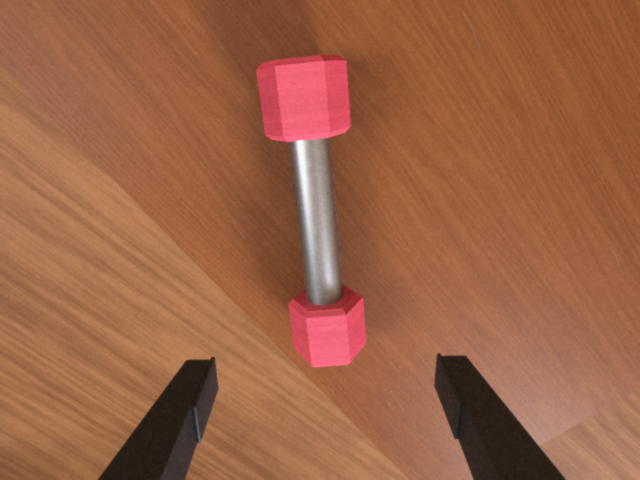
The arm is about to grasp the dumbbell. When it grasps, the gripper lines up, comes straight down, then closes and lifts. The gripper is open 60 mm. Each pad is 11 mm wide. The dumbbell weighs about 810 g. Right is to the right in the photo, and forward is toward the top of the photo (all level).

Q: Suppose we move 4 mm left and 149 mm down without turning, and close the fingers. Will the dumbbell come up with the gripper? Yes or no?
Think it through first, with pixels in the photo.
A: Open fingertips: (265, 217) and (366, 215)
Their height above the table: 19 mm
Way in: clear.
The fingers overlap it by 14 mm from their tips.
Width at the pads: 24 mm
Once gripped, the pads press on it about 5° from head-on.
Weight: about 810 g
Center of mass: (317, 221), 2 mm horizontally from the middle of where it's gripped
The pads can hold that.
Answer: Yes

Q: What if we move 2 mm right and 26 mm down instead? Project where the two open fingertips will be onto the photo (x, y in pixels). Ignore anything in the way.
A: (239, 323) and (420, 320)

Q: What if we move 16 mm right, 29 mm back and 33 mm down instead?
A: (286, 383) and (449, 381)

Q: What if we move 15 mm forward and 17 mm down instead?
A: (225, 295) and (425, 292)

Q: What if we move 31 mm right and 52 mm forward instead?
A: (331, 186) and (587, 182)
